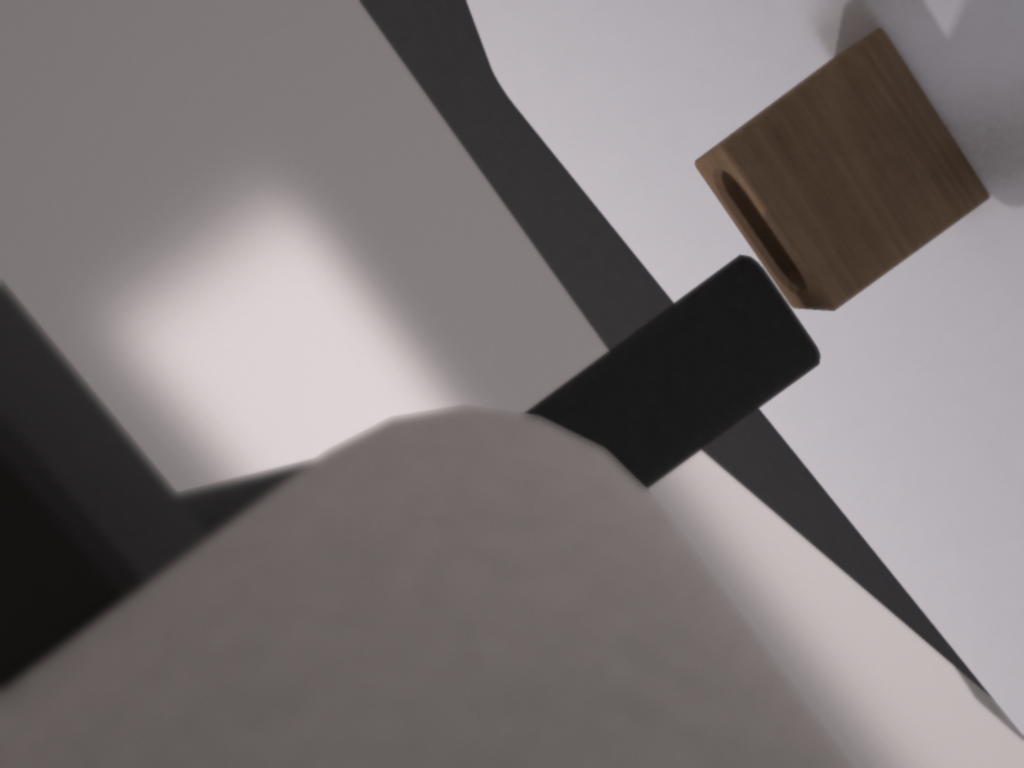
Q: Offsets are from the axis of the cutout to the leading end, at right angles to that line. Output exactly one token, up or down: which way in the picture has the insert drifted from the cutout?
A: down
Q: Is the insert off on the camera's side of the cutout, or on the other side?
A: the other side
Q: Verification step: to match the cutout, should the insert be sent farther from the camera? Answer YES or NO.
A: NO
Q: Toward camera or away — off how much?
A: 2 mm away from the camera.
